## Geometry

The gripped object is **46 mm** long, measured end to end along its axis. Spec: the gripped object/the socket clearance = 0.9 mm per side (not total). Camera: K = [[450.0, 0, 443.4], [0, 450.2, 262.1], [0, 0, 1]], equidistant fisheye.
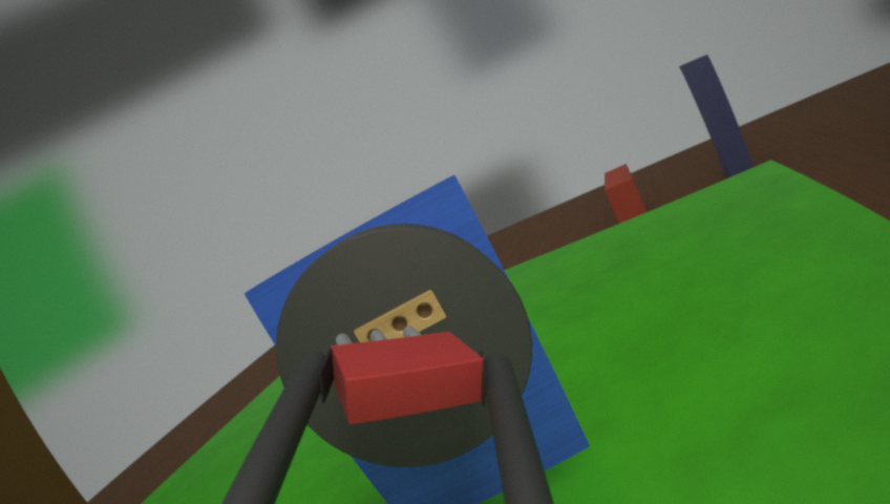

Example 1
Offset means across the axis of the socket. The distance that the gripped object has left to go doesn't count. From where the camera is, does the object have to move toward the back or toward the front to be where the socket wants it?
back
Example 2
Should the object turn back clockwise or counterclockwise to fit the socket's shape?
counterclockwise
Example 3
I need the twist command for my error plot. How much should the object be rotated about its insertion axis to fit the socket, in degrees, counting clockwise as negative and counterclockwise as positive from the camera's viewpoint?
27°
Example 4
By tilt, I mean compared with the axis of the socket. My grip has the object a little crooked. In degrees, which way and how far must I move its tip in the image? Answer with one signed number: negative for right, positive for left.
-17°
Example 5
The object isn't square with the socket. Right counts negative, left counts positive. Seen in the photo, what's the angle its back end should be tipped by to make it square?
17°
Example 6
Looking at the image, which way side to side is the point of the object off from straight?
Left
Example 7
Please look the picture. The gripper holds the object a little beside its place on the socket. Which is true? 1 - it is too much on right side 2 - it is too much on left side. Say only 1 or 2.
2
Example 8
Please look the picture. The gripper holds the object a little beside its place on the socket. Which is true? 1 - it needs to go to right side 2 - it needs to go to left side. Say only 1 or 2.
1
